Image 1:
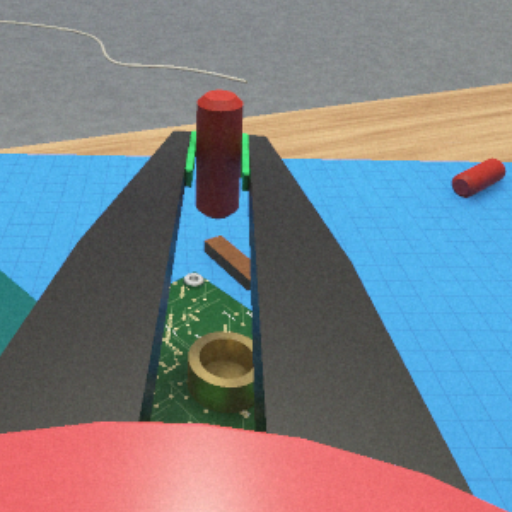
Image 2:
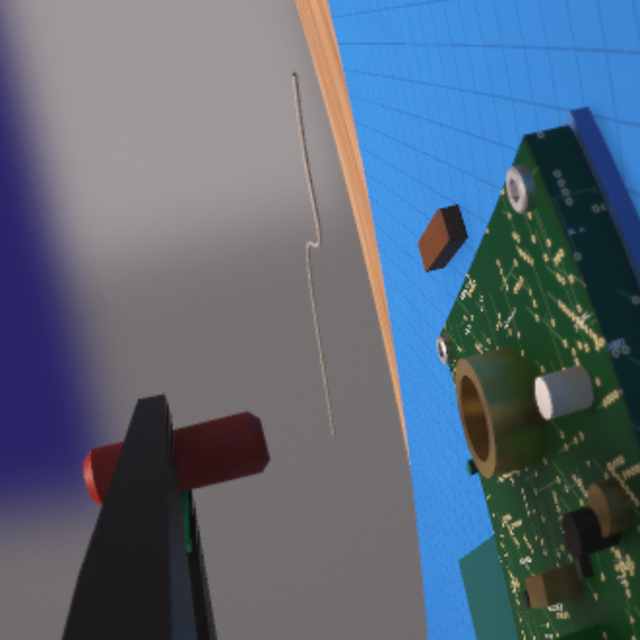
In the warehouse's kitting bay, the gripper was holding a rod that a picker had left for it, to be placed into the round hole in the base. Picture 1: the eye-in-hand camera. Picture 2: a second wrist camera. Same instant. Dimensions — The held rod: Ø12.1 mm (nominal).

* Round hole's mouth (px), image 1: (226, 357)
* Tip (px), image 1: (217, 211)
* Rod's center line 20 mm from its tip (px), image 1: (218, 146)
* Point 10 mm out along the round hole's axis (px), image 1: (229, 328)
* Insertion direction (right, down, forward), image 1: [-0.04, 0.93, 0.37]
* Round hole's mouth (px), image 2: (474, 418)
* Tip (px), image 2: (265, 439)
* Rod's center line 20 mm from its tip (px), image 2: (163, 464)
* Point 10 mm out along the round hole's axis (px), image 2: (419, 433)
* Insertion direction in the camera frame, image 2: [0.97, -0.22, -0.10]
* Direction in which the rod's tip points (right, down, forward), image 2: [0.96, -0.26, -0.08]
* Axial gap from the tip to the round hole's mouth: 36 mm
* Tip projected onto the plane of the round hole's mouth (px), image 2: (447, 394)
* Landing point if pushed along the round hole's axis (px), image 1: (210, 316)

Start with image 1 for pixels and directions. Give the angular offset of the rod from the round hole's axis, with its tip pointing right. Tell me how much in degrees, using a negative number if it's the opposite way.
2

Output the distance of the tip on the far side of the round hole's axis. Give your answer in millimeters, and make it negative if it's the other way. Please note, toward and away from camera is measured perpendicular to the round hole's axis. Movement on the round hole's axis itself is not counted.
17

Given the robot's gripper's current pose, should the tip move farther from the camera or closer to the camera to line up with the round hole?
Closer

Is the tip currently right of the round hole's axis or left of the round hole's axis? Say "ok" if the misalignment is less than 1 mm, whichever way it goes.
Left

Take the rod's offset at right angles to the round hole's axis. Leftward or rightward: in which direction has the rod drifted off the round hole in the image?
Leftward
